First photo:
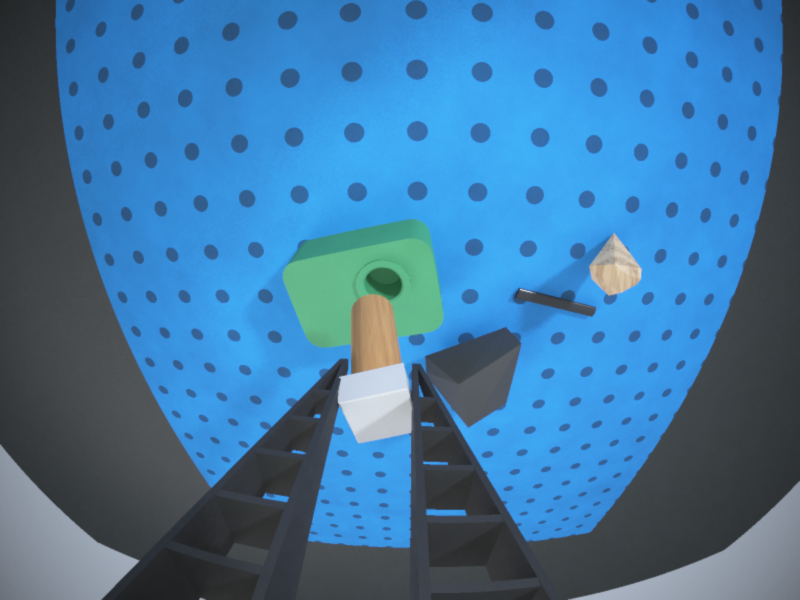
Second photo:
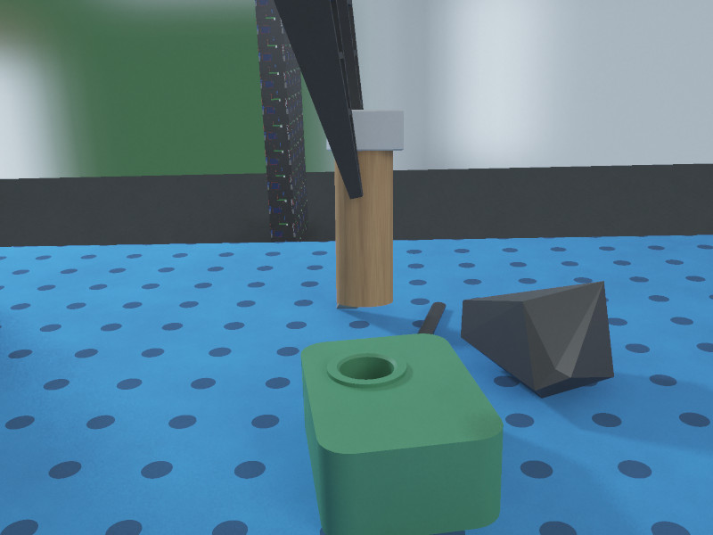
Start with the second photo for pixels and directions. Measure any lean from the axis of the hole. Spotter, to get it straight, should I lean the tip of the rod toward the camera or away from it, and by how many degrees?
Away from the camera, 8°

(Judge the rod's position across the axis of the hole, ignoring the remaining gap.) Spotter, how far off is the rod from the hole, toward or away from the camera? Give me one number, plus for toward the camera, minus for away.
+3.3 mm

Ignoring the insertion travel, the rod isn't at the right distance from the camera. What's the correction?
Move it farther from the camera.
